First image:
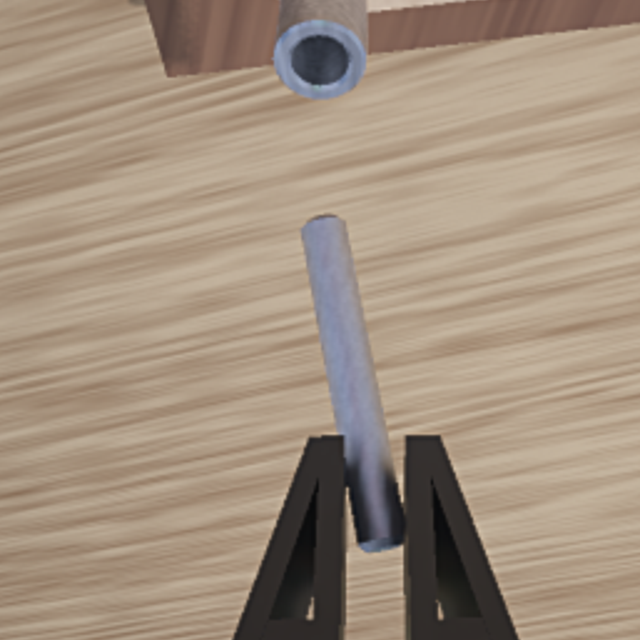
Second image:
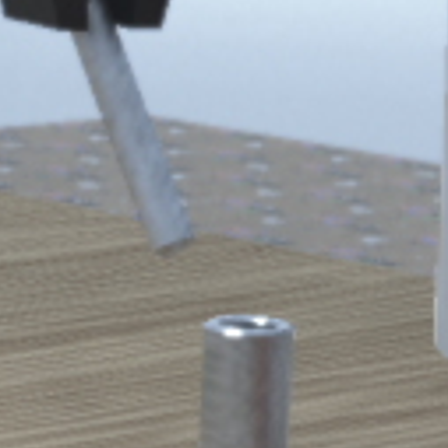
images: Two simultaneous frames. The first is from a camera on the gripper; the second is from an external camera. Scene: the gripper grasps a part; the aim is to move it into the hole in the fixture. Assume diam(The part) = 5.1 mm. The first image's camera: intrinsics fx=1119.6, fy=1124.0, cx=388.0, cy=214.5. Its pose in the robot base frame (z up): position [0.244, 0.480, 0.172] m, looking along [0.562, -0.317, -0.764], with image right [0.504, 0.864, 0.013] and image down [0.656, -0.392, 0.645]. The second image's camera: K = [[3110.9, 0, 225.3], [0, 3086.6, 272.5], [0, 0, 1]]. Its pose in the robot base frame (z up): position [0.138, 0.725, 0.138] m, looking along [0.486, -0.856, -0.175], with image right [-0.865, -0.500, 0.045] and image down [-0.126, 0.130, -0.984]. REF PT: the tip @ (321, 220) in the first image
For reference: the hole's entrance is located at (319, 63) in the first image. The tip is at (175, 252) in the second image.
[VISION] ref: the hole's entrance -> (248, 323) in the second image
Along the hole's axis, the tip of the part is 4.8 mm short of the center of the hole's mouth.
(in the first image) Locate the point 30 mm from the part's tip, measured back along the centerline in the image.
(374, 499)
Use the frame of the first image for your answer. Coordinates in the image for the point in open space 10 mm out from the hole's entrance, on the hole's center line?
(316, 120)
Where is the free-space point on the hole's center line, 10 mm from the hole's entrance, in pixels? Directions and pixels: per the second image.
(253, 230)
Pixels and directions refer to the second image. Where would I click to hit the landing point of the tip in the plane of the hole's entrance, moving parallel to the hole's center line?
(173, 294)
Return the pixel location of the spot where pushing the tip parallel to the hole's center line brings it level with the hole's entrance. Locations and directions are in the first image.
(323, 192)
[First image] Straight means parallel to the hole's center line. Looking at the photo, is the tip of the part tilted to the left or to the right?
To the left.
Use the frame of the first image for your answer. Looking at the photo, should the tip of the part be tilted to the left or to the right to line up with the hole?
To the right.
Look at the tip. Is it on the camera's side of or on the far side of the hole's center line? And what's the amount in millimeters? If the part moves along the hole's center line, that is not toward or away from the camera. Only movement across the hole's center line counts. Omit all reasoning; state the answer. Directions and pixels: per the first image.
Far side, 16.9 mm
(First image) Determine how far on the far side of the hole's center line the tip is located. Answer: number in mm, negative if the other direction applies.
16.9
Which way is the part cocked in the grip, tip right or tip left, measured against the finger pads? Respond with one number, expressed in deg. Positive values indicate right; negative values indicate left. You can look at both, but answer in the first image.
-11
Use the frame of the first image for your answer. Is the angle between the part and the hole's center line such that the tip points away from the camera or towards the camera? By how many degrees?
Towards, 26°
